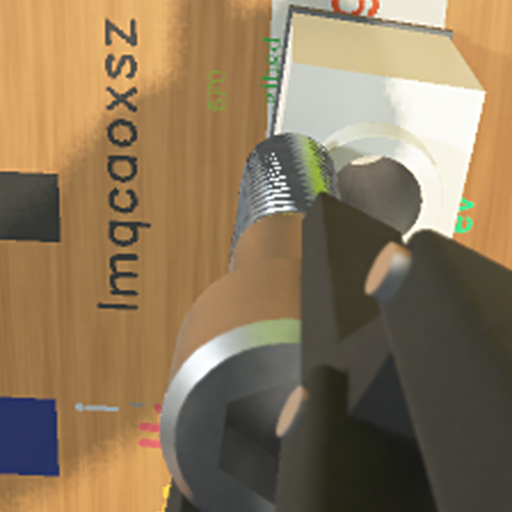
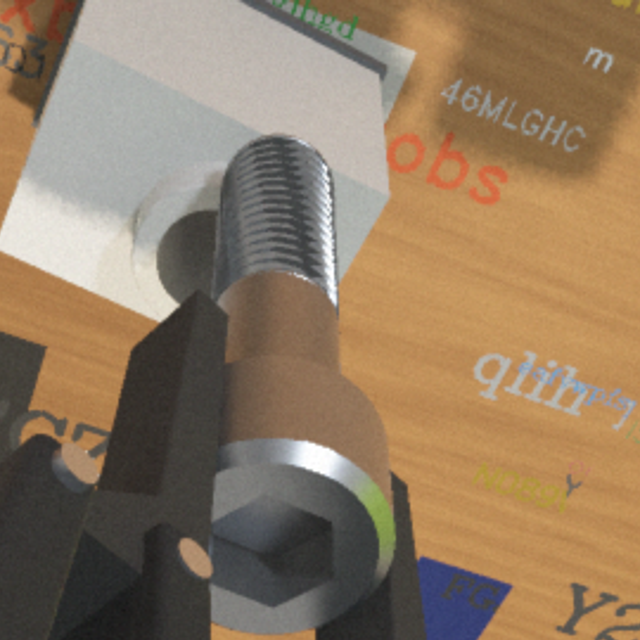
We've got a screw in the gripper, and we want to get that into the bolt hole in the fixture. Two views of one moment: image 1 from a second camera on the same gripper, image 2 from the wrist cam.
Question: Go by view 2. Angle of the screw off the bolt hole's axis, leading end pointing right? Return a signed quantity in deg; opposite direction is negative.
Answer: -1
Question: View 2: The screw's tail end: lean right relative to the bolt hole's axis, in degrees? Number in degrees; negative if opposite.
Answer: +1
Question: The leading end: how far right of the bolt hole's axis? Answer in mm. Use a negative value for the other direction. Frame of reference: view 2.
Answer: +10.4
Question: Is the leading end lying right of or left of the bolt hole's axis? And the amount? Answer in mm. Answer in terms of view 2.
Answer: 10.4 mm right
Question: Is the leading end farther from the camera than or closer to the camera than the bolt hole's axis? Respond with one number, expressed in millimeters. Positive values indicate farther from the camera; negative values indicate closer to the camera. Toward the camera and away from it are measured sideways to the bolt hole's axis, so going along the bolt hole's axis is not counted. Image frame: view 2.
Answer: -16.2
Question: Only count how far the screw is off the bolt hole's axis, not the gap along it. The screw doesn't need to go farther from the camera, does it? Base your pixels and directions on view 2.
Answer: Yes, it does.
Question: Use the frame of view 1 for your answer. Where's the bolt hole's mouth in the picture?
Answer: (373, 201)
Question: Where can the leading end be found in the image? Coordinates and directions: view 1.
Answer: (289, 176)
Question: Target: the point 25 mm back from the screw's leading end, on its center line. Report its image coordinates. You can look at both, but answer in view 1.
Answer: (288, 218)
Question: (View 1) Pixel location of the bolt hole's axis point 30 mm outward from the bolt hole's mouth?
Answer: (384, 258)
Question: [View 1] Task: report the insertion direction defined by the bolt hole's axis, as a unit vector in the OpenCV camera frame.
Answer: [0.01, -0.37, 0.93]
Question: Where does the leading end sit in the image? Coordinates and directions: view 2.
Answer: (277, 187)
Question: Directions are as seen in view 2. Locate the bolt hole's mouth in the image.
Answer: (212, 264)
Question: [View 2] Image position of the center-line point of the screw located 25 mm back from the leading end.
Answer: (275, 257)
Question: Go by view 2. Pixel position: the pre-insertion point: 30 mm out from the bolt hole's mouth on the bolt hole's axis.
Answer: (202, 349)
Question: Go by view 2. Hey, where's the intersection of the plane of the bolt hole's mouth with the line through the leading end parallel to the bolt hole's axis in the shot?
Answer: (277, 182)
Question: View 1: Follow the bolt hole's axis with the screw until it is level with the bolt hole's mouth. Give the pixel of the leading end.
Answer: (289, 173)
